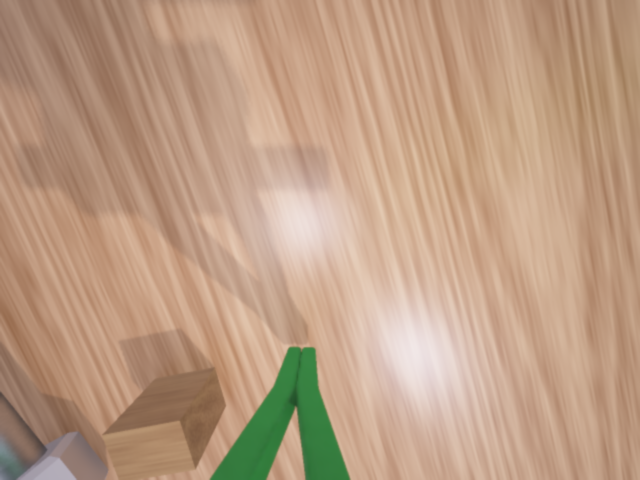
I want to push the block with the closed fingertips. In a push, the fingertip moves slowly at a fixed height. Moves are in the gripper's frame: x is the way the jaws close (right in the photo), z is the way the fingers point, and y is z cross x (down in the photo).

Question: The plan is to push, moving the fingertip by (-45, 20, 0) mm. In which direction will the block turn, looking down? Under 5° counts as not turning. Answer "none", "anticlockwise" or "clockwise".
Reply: none

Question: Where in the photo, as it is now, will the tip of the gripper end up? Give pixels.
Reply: (204, 397)

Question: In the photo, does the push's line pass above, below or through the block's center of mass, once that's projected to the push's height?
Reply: Through it

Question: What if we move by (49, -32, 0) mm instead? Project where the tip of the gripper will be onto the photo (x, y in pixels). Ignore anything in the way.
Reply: (417, 291)
